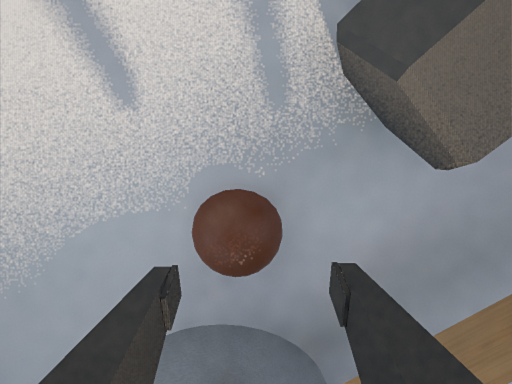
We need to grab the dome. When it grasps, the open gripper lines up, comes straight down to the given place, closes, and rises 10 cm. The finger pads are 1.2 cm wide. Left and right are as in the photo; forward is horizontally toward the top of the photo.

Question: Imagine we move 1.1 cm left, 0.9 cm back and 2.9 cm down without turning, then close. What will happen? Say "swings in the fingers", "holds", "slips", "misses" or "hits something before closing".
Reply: slips

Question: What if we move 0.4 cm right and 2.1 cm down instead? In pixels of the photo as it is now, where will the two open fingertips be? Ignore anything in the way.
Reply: (201, 245) and (327, 243)

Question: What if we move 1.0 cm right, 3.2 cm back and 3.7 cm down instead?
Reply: (223, 285) and (326, 283)

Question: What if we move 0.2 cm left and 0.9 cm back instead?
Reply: (175, 300) and (320, 297)

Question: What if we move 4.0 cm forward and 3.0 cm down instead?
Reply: (187, 139) and (320, 137)

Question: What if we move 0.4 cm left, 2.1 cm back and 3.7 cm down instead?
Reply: (192, 265) and (298, 263)

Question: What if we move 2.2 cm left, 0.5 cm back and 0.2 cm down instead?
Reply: (117, 288) and (262, 285)
